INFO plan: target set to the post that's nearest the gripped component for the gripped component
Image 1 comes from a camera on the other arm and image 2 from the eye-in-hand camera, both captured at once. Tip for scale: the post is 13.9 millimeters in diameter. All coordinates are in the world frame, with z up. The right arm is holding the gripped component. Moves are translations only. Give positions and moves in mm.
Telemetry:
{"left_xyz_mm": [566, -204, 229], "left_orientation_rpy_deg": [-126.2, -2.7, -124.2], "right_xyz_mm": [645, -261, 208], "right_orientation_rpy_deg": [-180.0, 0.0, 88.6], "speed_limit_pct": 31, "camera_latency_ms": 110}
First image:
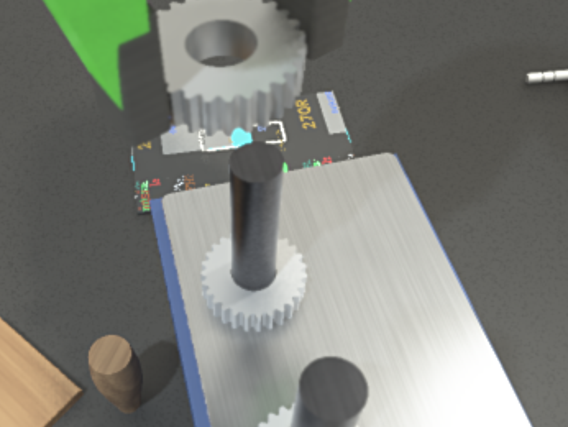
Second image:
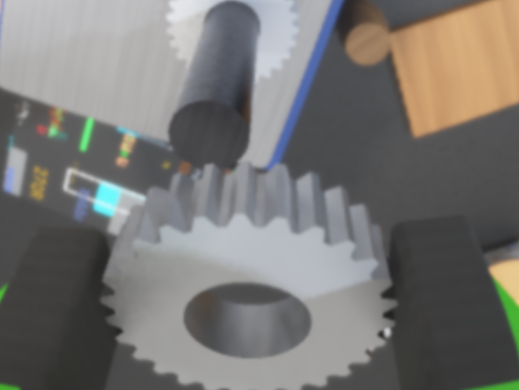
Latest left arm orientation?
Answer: [-126.2, -2.7, -124.2]

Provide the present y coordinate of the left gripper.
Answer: -204 mm

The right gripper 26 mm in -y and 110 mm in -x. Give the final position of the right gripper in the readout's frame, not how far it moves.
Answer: [535, -287, 208]

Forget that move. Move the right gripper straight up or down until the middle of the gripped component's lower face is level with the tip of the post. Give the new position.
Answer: [645, -261, 179]
